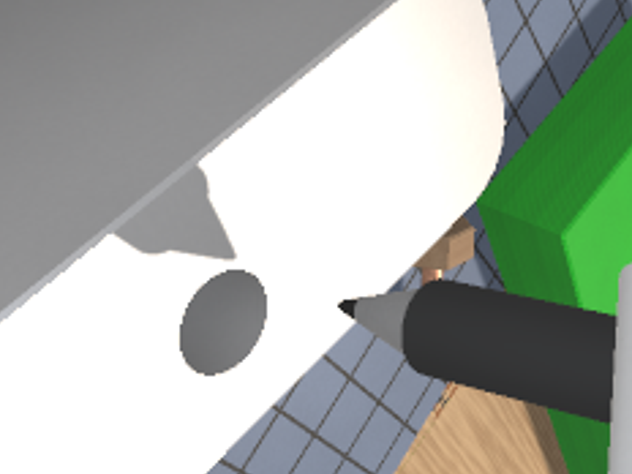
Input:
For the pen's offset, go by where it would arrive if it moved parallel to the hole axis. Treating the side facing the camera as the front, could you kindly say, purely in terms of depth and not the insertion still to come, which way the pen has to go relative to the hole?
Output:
Toward the front
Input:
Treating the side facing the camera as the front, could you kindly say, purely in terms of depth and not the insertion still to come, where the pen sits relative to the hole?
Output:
Behind it
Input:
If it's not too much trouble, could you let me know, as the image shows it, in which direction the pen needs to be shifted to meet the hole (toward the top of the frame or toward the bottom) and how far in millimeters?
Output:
Toward the bottom of the frame, 7.4 mm
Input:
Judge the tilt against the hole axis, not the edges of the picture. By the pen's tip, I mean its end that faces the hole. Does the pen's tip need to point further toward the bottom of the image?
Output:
No
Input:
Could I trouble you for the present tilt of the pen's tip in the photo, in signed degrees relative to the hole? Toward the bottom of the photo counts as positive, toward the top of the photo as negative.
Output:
+8°
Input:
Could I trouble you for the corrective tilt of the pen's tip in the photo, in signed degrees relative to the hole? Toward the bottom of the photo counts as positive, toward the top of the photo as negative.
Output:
-8°
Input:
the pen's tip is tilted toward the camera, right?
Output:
no
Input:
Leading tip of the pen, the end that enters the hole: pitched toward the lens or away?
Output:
Away
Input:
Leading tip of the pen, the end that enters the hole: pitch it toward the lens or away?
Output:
Toward the lens
